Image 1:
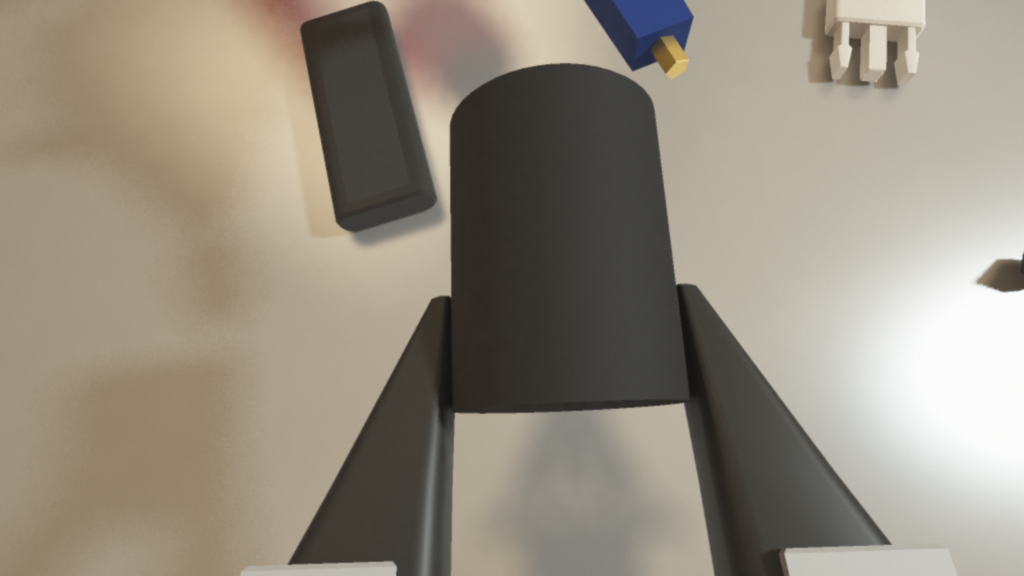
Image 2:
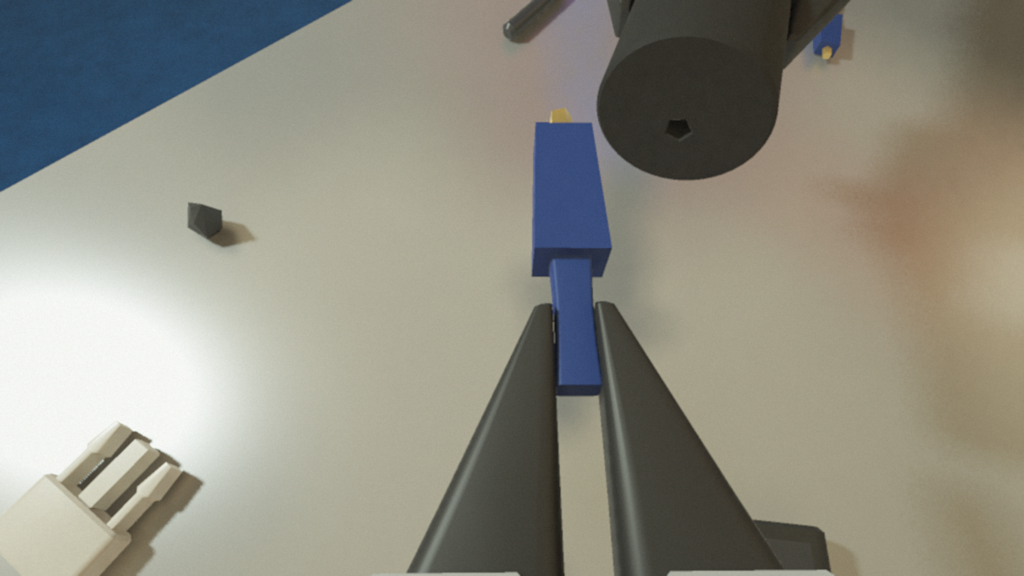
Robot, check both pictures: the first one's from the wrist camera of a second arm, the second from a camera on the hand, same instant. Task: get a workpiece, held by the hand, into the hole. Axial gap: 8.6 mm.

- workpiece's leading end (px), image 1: (677, 69)
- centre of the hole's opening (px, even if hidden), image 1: (549, 136)
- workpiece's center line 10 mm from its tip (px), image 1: (649, 26)
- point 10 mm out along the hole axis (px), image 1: (545, 85)
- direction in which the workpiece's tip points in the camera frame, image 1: [0.37, 0.87, -0.33]
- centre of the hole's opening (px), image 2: (678, 129)
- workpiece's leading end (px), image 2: (560, 115)
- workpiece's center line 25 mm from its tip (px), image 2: (567, 227)
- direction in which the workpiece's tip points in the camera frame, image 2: [-0.01, -0.88, 0.47]
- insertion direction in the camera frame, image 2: [0.33, -0.79, 0.52]
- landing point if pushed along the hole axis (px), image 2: (572, 88)
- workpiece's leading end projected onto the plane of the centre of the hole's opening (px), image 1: (683, 115)
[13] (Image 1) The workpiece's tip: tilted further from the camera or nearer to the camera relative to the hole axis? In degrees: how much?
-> 1° nearer
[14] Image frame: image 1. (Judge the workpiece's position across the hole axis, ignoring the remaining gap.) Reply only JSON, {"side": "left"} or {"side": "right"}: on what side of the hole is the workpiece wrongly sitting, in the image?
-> {"side": "right"}
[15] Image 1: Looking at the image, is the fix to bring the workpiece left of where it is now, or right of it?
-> The fix is to bring it left.
